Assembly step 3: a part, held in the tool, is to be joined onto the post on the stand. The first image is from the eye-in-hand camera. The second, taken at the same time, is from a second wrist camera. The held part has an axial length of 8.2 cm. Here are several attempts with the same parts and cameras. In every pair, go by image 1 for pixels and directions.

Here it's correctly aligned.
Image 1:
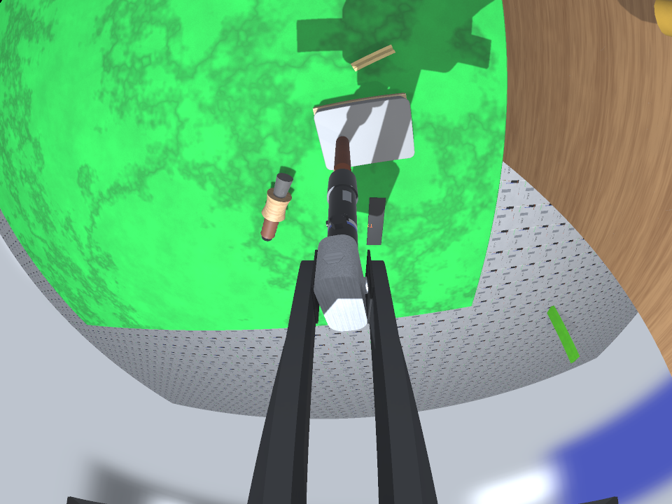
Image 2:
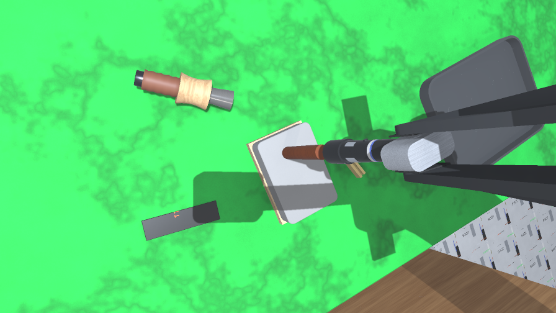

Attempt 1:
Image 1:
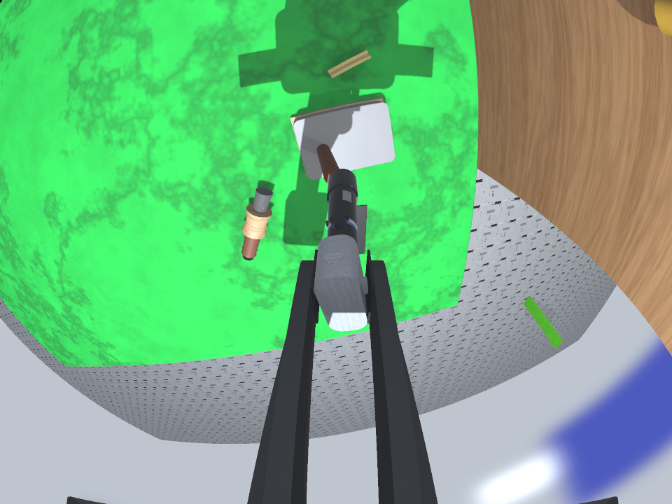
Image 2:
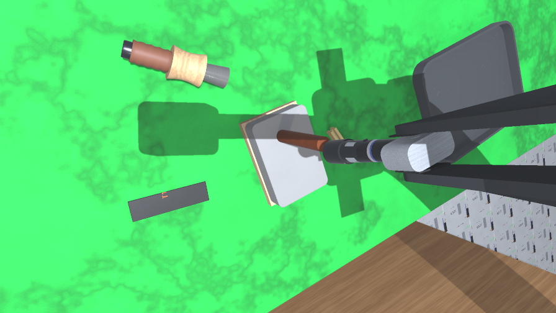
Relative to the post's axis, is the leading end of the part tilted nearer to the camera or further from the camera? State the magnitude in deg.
0°
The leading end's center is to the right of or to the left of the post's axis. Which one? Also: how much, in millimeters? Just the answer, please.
3.9 mm right

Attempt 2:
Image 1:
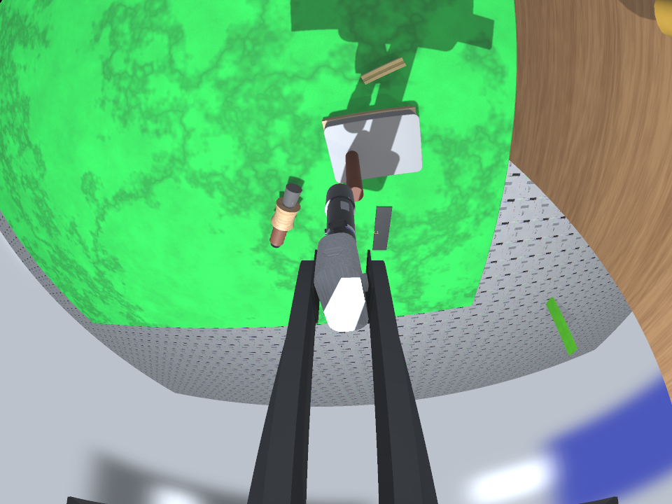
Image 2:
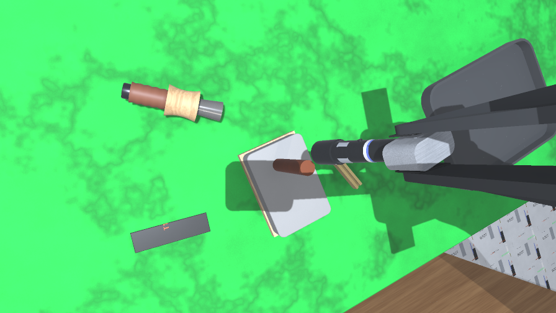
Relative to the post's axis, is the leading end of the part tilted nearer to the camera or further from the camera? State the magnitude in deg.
10° further
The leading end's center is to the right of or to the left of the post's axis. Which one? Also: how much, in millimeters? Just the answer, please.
8.6 mm left

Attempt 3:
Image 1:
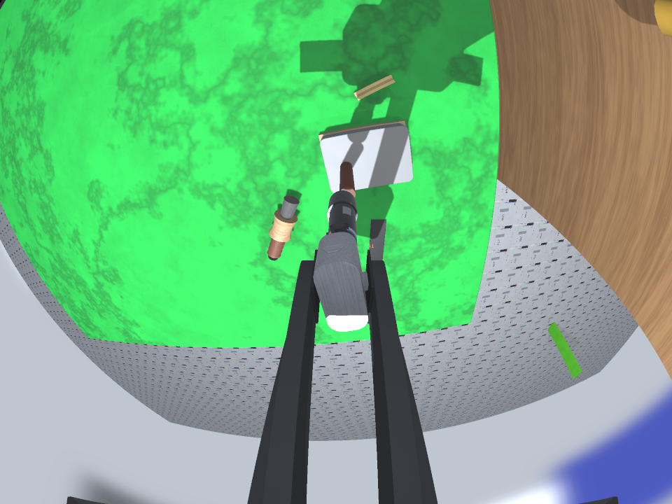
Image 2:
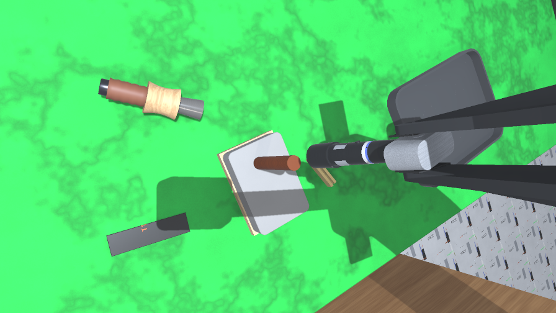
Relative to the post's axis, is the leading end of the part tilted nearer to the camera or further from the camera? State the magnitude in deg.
6° further
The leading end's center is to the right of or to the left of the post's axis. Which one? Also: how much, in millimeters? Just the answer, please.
3.1 mm left

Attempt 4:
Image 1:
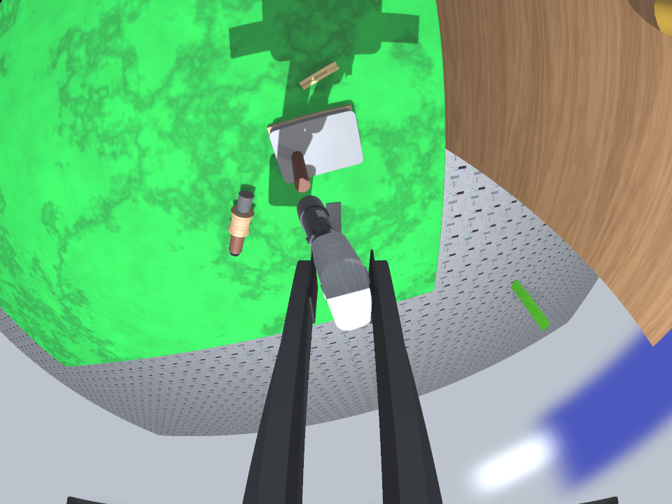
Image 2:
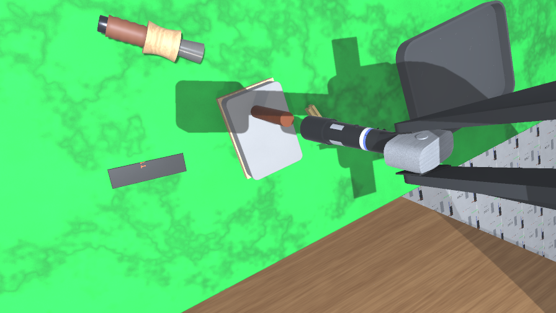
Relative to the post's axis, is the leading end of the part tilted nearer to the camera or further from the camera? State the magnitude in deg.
12° further
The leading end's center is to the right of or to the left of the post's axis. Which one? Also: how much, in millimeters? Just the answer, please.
1.6 mm right
